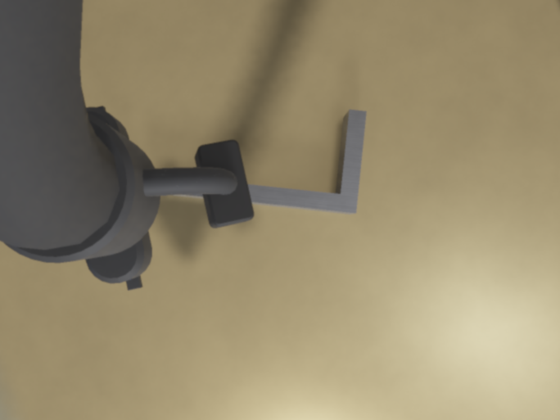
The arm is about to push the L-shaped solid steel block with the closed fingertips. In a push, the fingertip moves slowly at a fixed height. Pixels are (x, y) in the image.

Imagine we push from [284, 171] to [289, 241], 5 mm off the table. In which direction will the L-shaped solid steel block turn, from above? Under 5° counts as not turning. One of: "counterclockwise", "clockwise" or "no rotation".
no rotation
